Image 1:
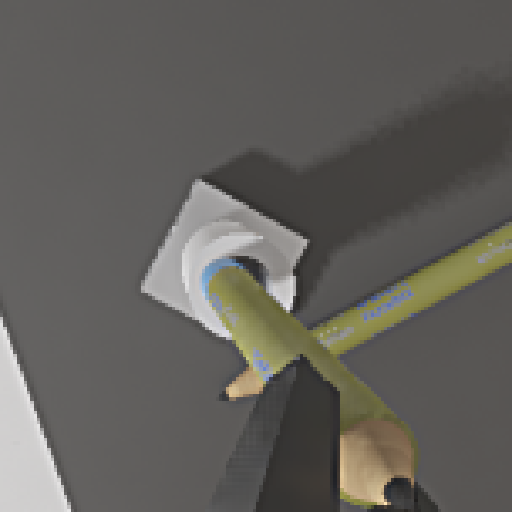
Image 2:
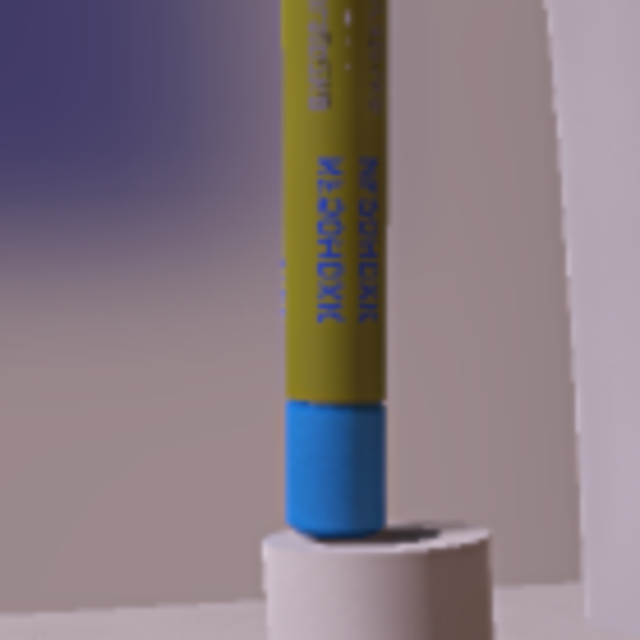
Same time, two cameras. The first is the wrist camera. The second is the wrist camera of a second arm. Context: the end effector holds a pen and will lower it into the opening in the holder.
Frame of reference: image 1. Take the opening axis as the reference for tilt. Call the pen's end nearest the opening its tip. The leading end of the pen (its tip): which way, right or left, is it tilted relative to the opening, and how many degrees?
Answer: Left, 3°
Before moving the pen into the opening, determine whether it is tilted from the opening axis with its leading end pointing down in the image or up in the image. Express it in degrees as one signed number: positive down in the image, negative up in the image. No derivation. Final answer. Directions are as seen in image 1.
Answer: -2
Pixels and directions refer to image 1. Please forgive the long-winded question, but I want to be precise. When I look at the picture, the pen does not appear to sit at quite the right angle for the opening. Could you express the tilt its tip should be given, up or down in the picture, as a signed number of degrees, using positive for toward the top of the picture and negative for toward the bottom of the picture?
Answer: -2°
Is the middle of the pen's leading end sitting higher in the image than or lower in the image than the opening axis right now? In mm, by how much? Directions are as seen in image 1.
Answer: 1 mm higher
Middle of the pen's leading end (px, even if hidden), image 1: [223, 281]
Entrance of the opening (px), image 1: [241, 287]
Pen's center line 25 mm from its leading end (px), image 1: [238, 299]
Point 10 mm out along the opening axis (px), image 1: [245, 292]
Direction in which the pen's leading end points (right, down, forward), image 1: [-0.21, -0.25, 0.94]
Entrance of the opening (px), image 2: [376, 536]
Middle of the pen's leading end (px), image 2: [336, 532]
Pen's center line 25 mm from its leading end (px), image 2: [336, 295]
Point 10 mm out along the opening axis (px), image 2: [371, 442]
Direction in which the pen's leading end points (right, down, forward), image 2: [-0.04, 0.95, 0.31]
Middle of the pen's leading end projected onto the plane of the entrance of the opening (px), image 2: [336, 536]
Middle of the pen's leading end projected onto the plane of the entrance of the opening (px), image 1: [223, 281]
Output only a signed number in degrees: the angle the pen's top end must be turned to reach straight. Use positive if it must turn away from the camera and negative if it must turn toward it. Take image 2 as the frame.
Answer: 2
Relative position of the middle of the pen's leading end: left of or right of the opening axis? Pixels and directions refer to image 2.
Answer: Left
